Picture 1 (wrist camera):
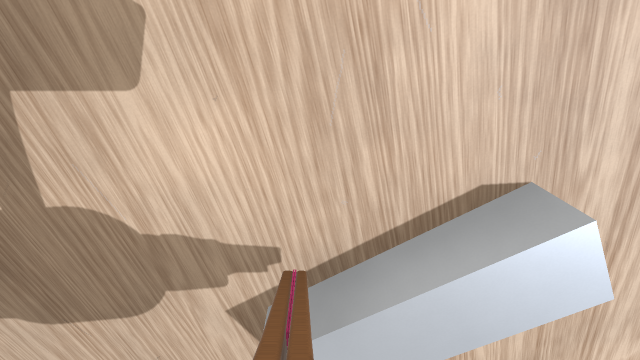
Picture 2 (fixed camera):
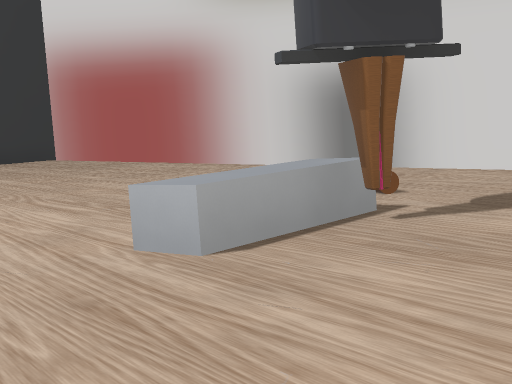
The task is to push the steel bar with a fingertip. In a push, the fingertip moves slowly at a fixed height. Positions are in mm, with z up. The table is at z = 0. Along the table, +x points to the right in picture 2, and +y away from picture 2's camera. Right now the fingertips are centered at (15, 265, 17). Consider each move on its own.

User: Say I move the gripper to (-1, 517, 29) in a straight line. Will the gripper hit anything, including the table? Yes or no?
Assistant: Yes

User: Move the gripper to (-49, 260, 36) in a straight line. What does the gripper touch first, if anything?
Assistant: The steel bar

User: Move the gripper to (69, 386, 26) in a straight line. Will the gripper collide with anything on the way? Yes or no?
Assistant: No

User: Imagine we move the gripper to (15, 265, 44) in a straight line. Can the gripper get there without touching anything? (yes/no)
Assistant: yes

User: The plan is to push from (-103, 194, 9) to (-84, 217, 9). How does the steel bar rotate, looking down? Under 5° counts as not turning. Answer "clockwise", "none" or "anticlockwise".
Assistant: none

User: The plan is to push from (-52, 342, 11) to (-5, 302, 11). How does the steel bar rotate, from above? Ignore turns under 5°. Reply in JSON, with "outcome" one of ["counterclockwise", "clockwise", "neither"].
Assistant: {"outcome": "clockwise"}
